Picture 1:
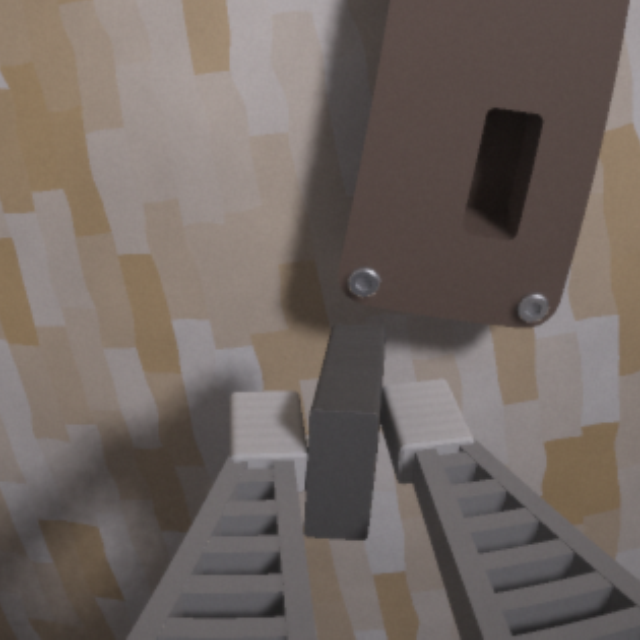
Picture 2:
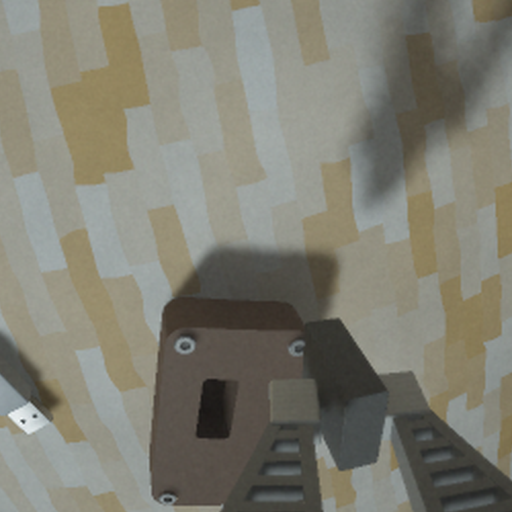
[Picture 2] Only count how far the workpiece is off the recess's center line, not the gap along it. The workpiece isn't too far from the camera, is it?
No, it isn't.
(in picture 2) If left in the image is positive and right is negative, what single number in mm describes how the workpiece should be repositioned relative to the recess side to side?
+33.0 mm
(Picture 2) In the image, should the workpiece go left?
Yes
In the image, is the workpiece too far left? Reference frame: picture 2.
No
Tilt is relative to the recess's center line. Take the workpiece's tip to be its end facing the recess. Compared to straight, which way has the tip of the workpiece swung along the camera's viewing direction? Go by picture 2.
Toward the camera
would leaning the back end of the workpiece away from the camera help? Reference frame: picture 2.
no
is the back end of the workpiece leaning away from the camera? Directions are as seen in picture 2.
yes
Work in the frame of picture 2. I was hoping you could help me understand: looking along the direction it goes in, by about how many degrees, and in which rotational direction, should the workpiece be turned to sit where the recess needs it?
9.6° clockwise
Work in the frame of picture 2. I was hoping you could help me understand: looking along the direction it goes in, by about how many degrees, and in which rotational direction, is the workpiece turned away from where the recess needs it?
9.6° counterclockwise
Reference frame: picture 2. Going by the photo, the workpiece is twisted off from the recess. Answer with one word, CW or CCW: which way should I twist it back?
CW
